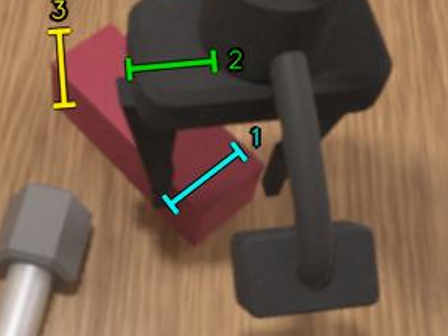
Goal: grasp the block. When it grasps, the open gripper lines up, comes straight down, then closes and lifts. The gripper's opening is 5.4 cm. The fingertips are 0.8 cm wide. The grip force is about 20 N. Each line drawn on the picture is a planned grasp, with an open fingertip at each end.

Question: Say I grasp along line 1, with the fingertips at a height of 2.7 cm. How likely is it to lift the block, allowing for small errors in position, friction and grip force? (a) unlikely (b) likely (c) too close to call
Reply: b
